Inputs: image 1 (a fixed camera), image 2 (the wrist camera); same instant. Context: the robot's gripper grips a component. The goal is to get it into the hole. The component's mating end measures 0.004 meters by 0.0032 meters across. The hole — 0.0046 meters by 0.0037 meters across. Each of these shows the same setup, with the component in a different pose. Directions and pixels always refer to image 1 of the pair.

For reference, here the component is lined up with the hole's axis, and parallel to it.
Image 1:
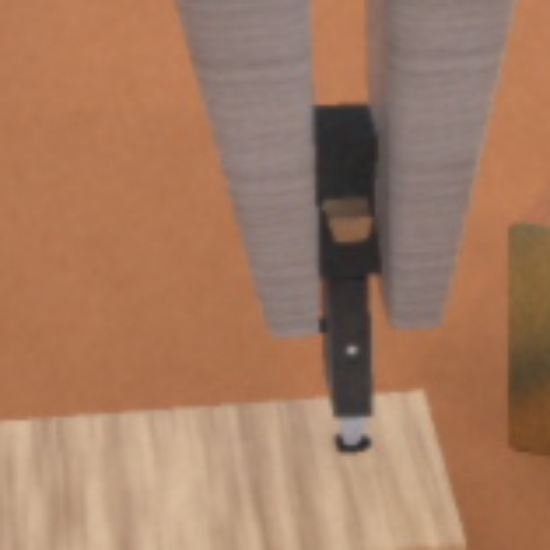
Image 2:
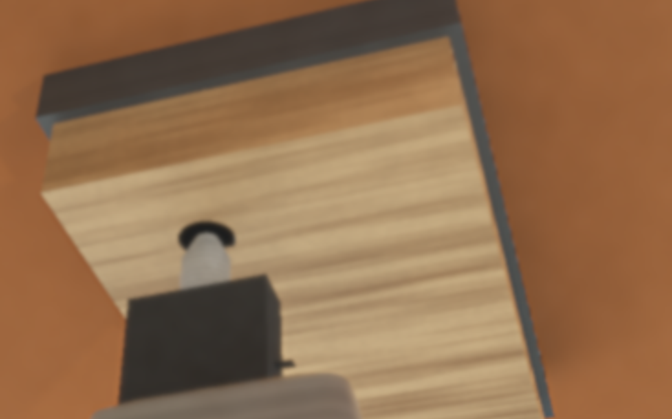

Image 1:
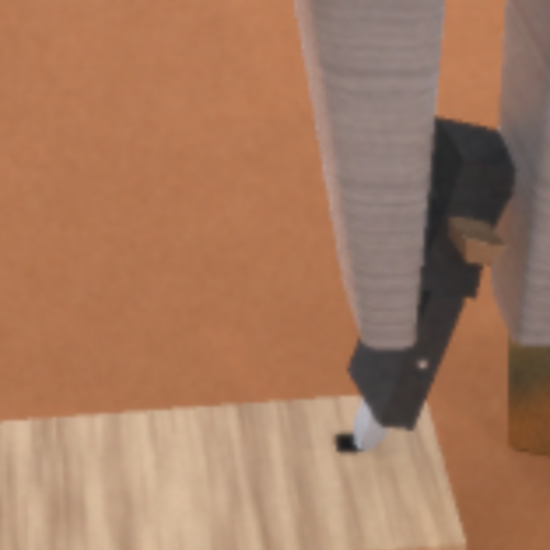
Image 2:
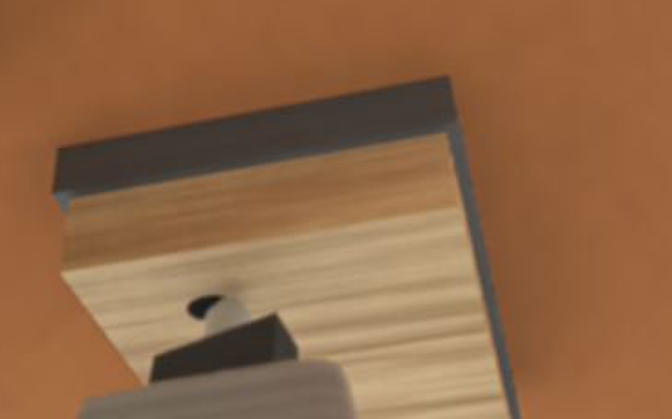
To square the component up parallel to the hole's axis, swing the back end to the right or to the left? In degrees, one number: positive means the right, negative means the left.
-20.6
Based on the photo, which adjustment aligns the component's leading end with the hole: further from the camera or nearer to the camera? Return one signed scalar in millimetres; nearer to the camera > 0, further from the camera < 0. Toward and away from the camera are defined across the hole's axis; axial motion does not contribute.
-1.8
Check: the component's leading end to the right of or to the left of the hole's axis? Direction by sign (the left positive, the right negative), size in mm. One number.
-1.3
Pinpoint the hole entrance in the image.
[349, 442]
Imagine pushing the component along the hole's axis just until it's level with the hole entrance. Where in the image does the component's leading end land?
[361, 450]
